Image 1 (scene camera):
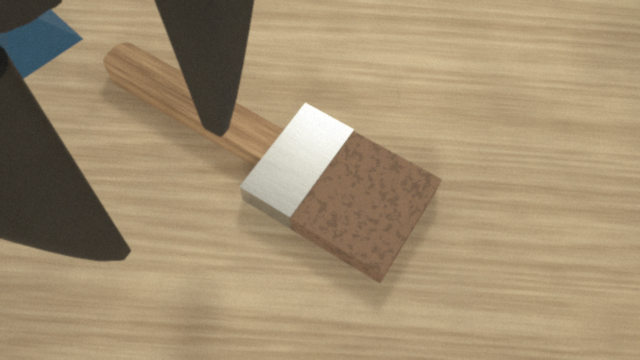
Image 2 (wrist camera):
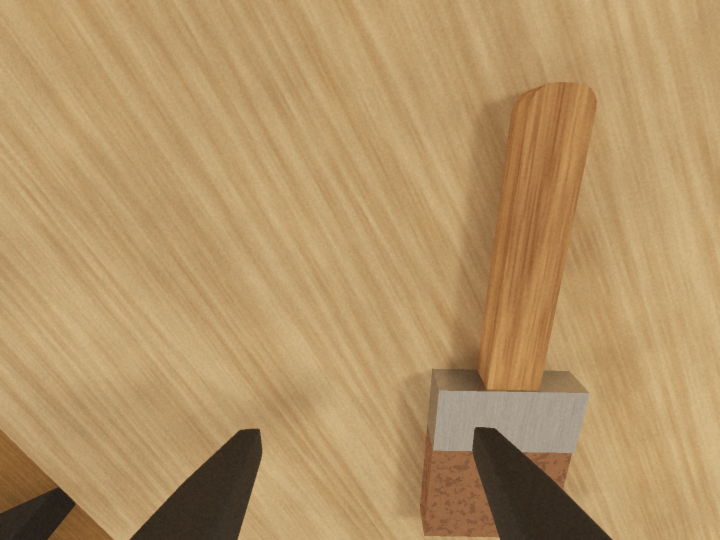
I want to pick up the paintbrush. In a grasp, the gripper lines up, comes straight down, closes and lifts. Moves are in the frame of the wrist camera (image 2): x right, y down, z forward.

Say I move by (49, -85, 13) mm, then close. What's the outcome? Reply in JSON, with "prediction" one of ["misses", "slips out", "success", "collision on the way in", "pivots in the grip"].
{"prediction": "success"}
